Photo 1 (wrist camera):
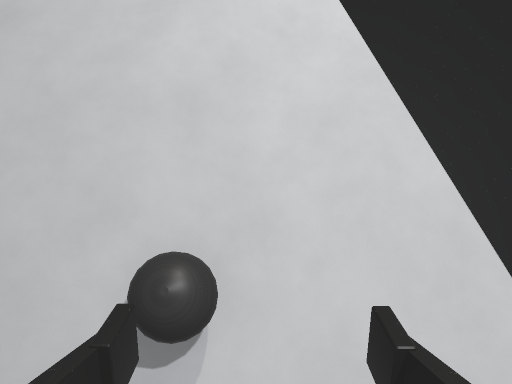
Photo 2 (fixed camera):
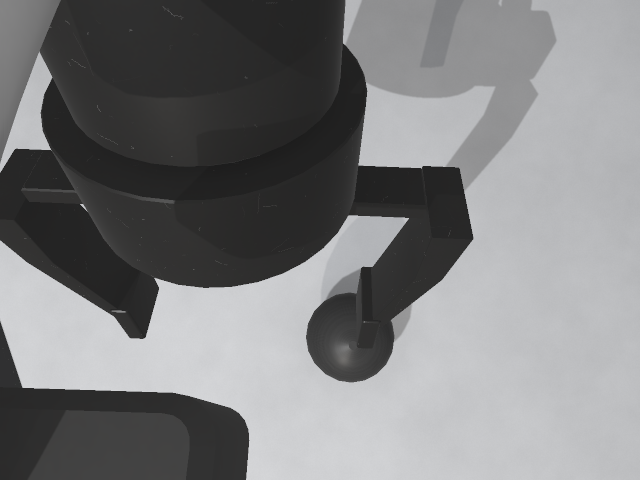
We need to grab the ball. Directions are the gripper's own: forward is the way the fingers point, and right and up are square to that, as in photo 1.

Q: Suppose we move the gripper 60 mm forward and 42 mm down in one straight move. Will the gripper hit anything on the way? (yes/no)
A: yes

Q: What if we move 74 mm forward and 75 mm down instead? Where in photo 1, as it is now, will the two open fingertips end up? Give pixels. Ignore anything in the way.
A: [180, 364] and [324, 366]
